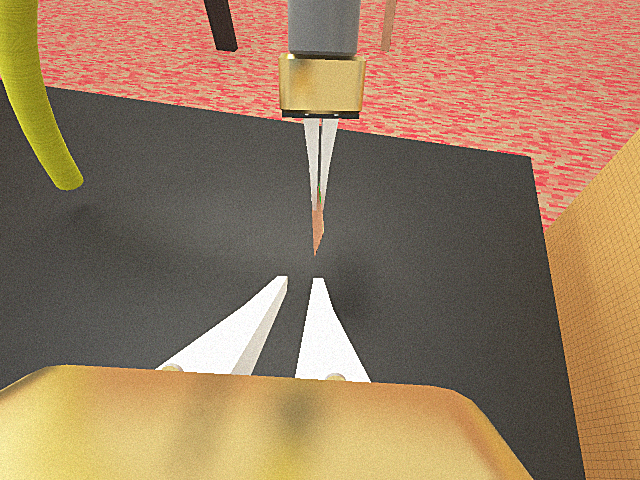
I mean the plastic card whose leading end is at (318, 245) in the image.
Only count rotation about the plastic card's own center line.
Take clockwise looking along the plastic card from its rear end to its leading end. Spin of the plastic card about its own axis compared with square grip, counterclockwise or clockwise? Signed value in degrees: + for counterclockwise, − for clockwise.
9
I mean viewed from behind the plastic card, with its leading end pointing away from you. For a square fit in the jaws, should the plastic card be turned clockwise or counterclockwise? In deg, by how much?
clockwise, 9°
